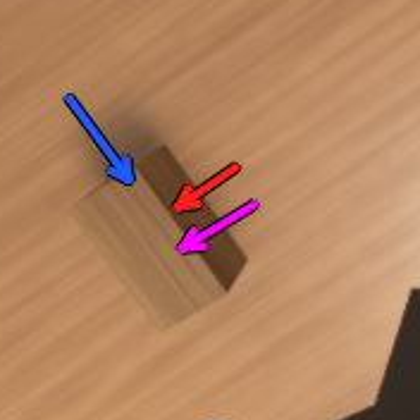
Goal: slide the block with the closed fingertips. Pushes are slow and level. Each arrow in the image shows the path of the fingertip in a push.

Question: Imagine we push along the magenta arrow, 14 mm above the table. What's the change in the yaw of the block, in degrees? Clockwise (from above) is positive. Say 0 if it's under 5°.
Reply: 31

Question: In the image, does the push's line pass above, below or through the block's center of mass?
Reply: Below it

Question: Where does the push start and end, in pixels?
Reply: From (254, 204) to (182, 248)
